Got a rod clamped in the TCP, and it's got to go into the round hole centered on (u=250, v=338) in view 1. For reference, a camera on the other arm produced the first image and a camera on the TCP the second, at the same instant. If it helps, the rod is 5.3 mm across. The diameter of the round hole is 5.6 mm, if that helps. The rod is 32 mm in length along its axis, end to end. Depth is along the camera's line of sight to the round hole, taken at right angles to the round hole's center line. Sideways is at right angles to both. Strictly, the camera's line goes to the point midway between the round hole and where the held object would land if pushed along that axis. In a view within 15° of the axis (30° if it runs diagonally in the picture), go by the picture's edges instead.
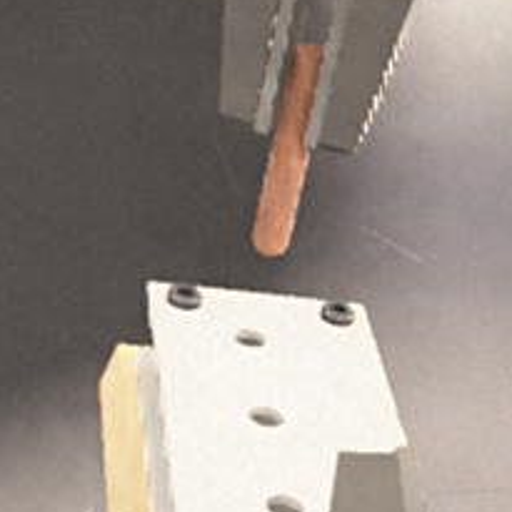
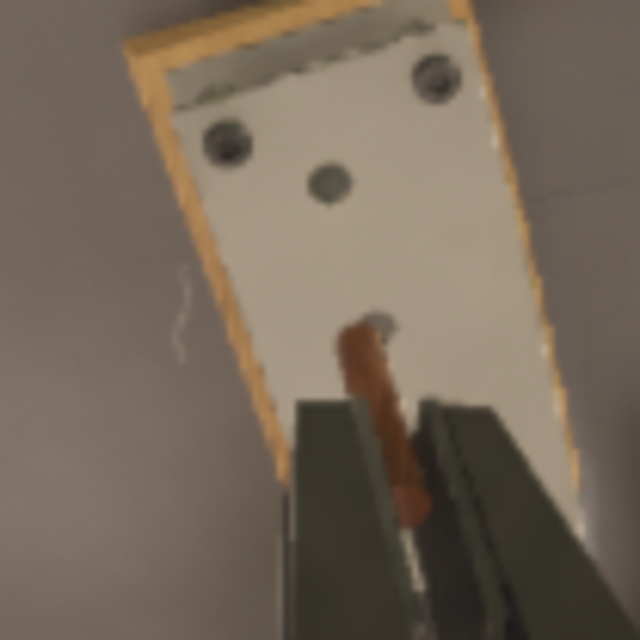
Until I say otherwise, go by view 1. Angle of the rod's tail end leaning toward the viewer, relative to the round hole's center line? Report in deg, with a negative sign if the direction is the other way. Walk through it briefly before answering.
Tip at (267, 252)
30 mm back along its center line: (309, 64)
If it were straight, that would be at (309, 64)
The difference has a component of 0.0 px toward the viewer
At about 2.66 px/mm, that's 0.0 / 2.66 = 0.0 mm
Its tail end leans asin(0.0 / 30) = 0° that way
=> 0

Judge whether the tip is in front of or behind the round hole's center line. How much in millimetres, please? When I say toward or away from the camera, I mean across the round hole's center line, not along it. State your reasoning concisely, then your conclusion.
View 1: tip at (267, 252), round hole at (250, 338)
View 2: tip at (355, 333), round hole at (329, 183)
Let g be the gap along the axis, d the offset away from view 1's camera, and s the offset to the right in view 1
s ≈ -0.2 mm
In view 1 it looks 13.0 mm out along the axis: 0.86 g + 0.51 d = 13.0
In view 2 it looks 16.8 mm out along the axis: 0.45 g - 0.87 d + 0.2 s = 16.8
Solving: g = 20.4 mm, d = -8.8 mm
=> In front, 8.8 mm
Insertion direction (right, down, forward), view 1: [-0.17, 0.82, 0.55]
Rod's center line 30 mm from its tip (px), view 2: (399, 495)
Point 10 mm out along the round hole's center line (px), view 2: (341, 221)
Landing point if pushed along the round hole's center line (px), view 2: (331, 248)
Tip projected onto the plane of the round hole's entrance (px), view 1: (242, 366)
